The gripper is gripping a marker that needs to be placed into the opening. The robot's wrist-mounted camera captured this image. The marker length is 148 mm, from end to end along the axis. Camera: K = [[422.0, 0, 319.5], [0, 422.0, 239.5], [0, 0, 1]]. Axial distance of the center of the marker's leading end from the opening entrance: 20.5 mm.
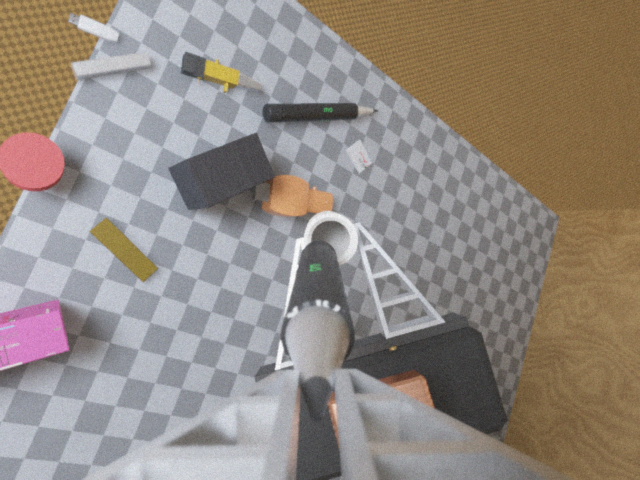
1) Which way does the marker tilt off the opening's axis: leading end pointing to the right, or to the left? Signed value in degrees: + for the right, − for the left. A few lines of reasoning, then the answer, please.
Leading end at x=318, y=258
50 mm back along its center line: x=318, y=280
If it were straight, that would be at x=320, y=275
The difference has a component of 1.7 px to the left
At about 2.54 px/mm, that's 1.7 / 2.54 = 0.7 mm
Its tail end leans asin(0.7 / 50) = 1° that way, so its leading end points to the right
So: 1
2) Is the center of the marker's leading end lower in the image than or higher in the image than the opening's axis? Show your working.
Leading end at x=318, y=258, opening at x=330, y=240
Gap along the axis ≈ 20.5 mm
Pushed straight in, it lands at x=318, y=253
Its miss has a component of 12.8 px toward the bottom of the picture
Scale that way ≈ 1.78 px/mm
Offset = 12.8 / 1.78 = 7.2 mm
So: lower
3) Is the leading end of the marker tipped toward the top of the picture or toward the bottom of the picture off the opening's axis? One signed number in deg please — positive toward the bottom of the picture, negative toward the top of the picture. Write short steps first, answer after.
Leading end at x=318, y=258
50 mm back along its center line: x=318, y=280
If it were straight, that would be at x=320, y=275
The difference has a component of 5.0 px toward the bottom of the picture
At about 2.51 px/mm, that's 5.0 / 2.51 = 2.0 mm
Its tail end leans asin(2.0 / 50) = 2° that way, so its leading end points toward the top of the picture
So: -2
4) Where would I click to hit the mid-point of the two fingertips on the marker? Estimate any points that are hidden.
x=317, y=384
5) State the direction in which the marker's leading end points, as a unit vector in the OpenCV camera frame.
[0.00, -0.13, 0.99]
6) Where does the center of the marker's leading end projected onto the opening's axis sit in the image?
x=332, y=244
